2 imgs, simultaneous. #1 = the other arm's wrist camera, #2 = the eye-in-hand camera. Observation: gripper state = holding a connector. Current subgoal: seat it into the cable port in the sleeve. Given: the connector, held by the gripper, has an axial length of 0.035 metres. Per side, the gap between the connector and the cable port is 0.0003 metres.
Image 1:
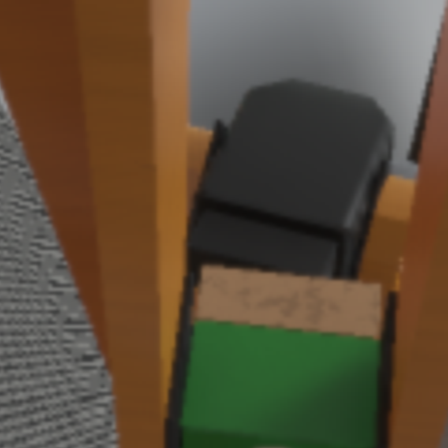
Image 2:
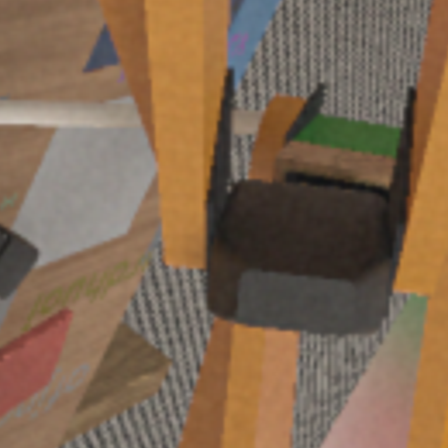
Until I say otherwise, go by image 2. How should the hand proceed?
Swing the connector's rear end 12.1 deg to the left, pivoting on its tip. Move the connector 4.4 mm to the right. Then guide it straight in.

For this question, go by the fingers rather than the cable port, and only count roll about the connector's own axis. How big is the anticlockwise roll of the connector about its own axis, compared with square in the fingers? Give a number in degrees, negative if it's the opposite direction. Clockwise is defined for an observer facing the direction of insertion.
0.0
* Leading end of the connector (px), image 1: (251,283)
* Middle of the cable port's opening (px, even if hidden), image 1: (288,306)
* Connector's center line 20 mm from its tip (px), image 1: (297,179)
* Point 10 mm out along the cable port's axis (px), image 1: (293,246)
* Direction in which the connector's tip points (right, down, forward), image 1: [-0.27, 0.69, -0.68]
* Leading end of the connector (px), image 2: (306,207)
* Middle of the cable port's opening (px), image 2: (346,205)
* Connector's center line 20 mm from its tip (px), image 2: (301,257)
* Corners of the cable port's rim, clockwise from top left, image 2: (285,169), (414,191), (407,241), (280,218)
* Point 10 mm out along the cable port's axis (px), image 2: (328,228)
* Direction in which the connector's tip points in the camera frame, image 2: [0.04, -0.28, 0.96]
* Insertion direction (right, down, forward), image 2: [0.25, -0.28, 0.93]
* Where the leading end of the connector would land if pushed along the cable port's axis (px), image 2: (312,200)
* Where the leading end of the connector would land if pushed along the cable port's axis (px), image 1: (249,301)
